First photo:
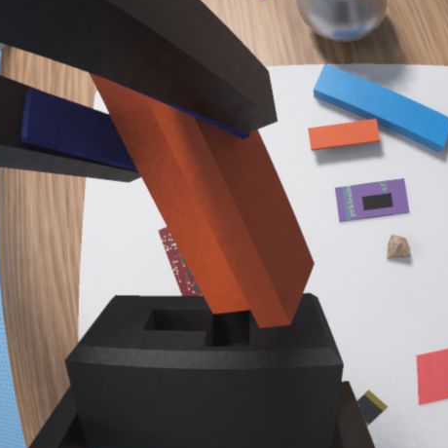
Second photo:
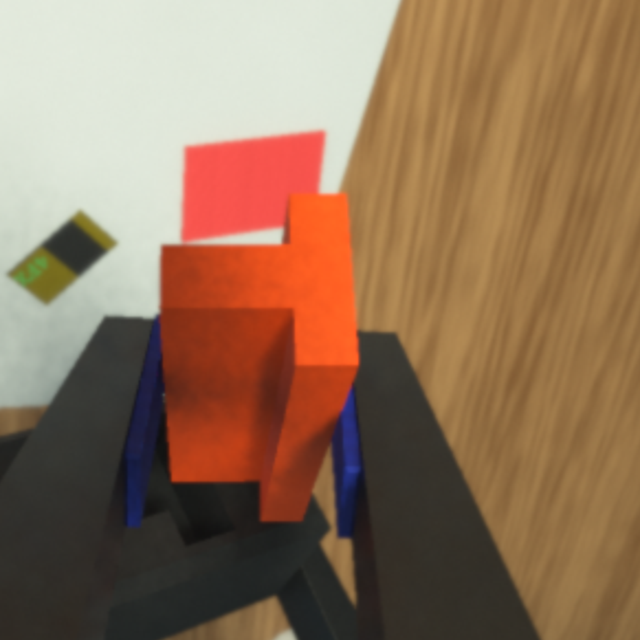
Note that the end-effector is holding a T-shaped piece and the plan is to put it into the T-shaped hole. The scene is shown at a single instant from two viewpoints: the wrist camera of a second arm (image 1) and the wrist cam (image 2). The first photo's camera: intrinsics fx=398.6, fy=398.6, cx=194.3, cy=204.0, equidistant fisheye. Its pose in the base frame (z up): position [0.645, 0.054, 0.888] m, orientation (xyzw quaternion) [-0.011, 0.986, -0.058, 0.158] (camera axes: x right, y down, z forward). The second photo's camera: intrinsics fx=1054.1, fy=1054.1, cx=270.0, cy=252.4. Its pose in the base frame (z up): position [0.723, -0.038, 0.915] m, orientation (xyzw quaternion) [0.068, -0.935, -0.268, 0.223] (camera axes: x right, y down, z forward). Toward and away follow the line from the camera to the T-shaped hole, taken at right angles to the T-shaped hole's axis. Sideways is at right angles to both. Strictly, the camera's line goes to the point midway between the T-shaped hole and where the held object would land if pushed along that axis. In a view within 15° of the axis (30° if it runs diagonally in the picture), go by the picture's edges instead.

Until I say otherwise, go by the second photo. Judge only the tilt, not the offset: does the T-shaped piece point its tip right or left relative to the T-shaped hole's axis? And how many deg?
9 degrees right

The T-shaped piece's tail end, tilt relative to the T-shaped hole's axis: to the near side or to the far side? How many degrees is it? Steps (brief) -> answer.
Tip at (235,457)
50 mm back along its center line: (251,320)
If it were straight, that would be at (377,240)
The difference has a component of 107.8 px to the near side
At about 6.1 px/mm, that's 107.8 / 6.1 = 17.7 mm
Its tail end leans asin(17.7 / 50) = 21° that way, so its tip points to the far side
Answer: 21 degrees to the near side

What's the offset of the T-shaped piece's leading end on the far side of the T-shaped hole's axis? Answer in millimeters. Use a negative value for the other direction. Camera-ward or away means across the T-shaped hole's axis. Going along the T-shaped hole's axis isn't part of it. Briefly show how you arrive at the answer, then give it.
The second photo: tip at (235,457), T-shaped hole at (142,485)
The first photo: tip at (259,298), T-shaped hole at (197,319)
Let g be the gap along the axis, d the offset away from the second photo's camera, and s the offset to the right in the second photo
s ≈ 9.7 mm
In the second photo it looks 10.1 mm out along the axis: 0.54 g + 0.84 d - 0.05 s = 10.1
In the first photo it looks 3.3 mm out along the axis: 0.89 g + 0.23 d - 0.4 s = 3.3
Solving: g = 5.8 mm, d = 8.9 mm
Answer: 8.9

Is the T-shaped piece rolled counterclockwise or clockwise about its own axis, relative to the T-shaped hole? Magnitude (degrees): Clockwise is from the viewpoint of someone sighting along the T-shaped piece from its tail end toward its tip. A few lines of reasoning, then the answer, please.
Across its tip, its midline runs from (172,458) to (299,457)
Matched to the T-shaped hole, that would run from (177,483) to (292,432)
So it's rolled about 24° clockwise
Answer: 24 degrees clockwise

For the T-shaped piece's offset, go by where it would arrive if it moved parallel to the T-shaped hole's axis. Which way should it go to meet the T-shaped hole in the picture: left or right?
Left
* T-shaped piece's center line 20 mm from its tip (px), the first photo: (217,209)
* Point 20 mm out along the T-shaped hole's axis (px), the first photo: (192,227)
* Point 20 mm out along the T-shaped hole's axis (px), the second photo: (182,413)
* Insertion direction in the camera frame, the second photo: [-0.35, 0.64, 0.68]
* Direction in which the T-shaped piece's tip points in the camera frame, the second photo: [-0.06, 0.47, 0.88]
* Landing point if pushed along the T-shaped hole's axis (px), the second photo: (223,477)
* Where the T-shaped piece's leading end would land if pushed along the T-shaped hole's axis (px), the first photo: (259,324)
